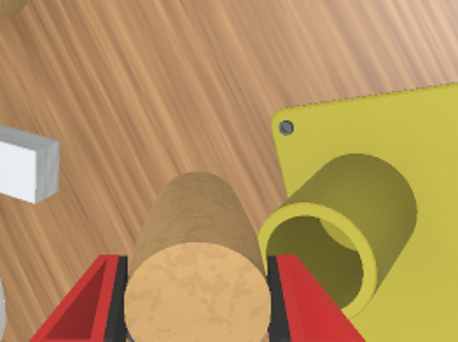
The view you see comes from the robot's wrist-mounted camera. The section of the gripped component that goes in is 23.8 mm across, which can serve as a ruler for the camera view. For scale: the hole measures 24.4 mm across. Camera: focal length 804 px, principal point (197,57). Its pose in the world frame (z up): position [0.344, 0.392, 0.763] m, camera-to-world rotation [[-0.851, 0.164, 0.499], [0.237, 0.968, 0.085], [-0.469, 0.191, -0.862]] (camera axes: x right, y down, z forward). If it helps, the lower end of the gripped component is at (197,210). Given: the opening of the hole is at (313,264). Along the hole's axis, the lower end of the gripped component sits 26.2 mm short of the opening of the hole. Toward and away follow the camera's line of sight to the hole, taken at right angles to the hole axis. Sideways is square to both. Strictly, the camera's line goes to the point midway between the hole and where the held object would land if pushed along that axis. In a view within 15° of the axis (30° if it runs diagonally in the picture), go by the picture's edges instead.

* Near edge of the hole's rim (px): (346,234)
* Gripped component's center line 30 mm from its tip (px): (197,287)
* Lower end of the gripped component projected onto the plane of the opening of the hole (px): (248,171)
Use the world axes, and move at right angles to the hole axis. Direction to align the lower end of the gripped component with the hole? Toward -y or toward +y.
+y
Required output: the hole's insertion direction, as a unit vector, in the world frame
[0.00, 0.00, -1.00]
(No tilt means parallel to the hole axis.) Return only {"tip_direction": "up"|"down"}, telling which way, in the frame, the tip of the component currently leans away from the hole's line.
{"tip_direction": "up"}
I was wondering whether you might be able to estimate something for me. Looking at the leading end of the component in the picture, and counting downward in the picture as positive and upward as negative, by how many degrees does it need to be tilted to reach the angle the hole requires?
+24°
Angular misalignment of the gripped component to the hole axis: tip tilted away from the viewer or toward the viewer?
Away
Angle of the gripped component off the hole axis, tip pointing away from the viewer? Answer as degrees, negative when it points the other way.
+16
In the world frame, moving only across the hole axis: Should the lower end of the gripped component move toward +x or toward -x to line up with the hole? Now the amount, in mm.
-x, 11 mm
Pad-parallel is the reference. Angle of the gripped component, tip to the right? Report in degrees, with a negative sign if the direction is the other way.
0
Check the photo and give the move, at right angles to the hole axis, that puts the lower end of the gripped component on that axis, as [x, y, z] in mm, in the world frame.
[-11.0, 24.1, 0.0]
